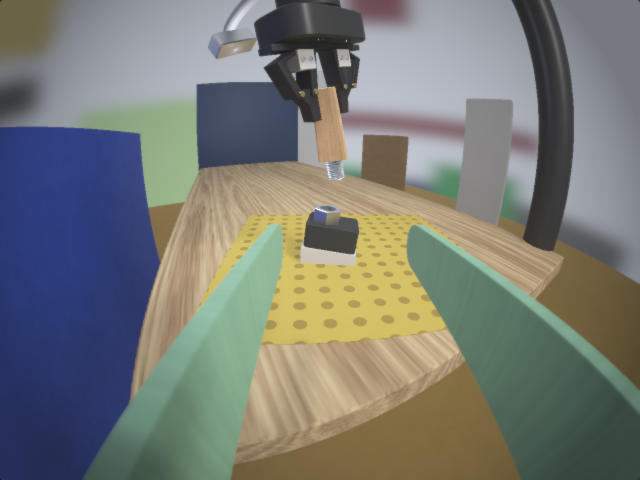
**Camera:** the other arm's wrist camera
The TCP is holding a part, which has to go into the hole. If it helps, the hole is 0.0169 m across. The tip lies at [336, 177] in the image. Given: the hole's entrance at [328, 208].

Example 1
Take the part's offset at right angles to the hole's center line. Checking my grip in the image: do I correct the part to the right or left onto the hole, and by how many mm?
Left, 3 mm
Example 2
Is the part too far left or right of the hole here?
right
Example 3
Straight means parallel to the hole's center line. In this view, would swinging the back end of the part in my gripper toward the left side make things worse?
Yes
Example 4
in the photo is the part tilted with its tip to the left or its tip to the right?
right
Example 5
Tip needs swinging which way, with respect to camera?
Toward the camera.
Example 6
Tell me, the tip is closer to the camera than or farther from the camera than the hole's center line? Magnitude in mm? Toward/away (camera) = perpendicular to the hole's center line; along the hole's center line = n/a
Hard to tell from this view: probably between 7 mm closer and 9 mm farther. A closer look or another angle would help.
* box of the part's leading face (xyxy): [329, 174, 343, 180]
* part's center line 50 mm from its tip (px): [329, 127]
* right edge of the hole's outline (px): [336, 209]
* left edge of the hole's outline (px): [319, 207]
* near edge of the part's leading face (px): [336, 180]
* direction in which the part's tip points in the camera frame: [0.15, 0.79, 0.59]
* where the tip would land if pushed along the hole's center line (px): [331, 209]
